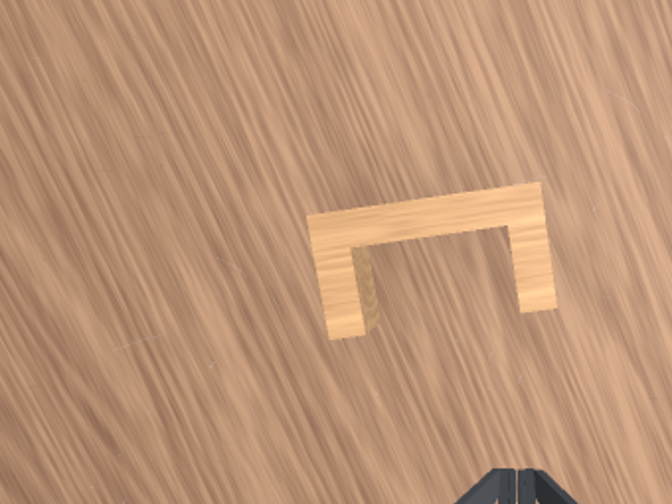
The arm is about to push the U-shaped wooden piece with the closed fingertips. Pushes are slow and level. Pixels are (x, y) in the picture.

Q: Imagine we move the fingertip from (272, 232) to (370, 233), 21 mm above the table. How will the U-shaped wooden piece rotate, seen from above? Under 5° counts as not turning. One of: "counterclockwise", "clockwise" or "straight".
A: straight
